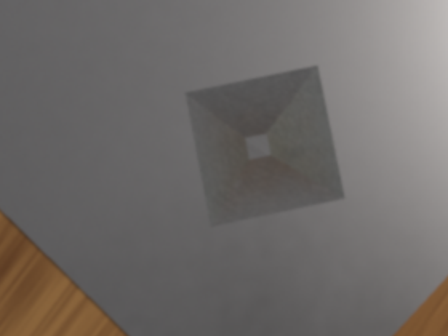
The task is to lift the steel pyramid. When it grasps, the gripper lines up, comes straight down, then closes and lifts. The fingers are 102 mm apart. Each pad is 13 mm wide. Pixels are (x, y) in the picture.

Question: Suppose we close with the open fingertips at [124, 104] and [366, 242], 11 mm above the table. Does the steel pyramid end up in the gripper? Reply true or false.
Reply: false
